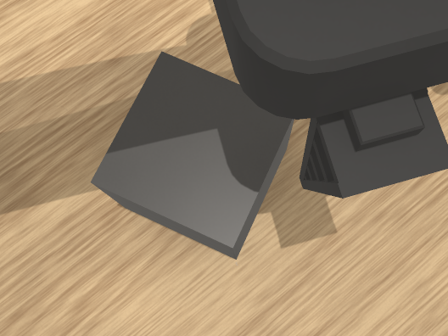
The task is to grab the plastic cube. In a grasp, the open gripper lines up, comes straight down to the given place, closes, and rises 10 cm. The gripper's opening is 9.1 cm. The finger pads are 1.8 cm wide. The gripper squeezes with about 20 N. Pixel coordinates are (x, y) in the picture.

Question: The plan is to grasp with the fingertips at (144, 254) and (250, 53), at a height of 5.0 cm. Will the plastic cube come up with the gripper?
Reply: Yes.
